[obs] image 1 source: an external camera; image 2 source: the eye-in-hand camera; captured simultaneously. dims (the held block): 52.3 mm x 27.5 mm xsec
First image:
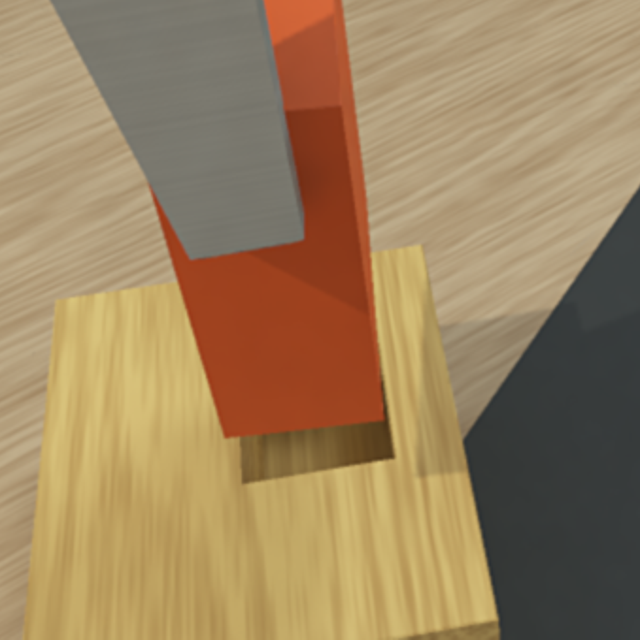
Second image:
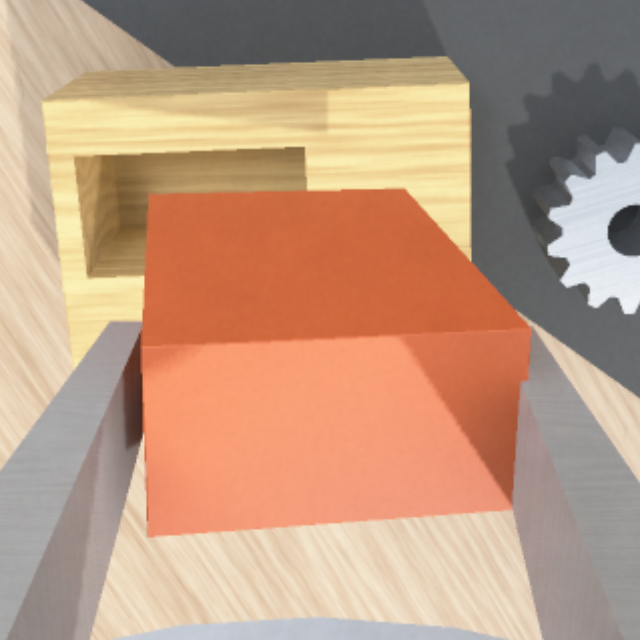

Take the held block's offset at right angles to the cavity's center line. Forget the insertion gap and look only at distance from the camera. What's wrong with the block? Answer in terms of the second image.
Too close to the camera.
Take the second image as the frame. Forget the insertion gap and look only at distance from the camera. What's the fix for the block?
Move it away from the camera.
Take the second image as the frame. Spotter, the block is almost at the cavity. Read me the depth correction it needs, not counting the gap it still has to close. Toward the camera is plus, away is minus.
-9 mm
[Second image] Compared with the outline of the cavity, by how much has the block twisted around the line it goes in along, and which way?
Clockwise, 3°.
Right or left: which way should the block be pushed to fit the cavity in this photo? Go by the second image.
It should be pushed to the left.
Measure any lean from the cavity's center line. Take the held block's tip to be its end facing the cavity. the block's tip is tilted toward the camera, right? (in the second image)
no
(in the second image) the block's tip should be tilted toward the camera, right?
yes
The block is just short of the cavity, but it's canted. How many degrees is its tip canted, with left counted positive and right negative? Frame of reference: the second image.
+8°
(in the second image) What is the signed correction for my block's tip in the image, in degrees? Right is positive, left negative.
8°
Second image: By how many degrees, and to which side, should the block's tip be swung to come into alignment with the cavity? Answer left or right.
8 degrees, right
